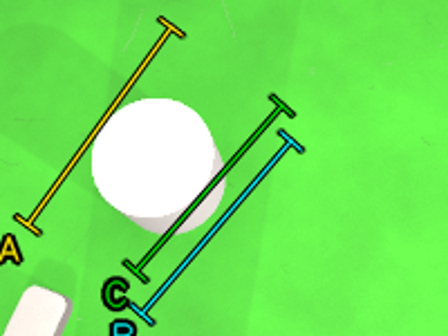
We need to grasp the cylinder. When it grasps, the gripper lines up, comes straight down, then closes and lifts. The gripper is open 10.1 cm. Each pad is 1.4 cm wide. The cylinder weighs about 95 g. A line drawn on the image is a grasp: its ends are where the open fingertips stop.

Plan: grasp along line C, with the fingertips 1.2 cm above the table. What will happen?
It's held firmly, and lifts cleanly.
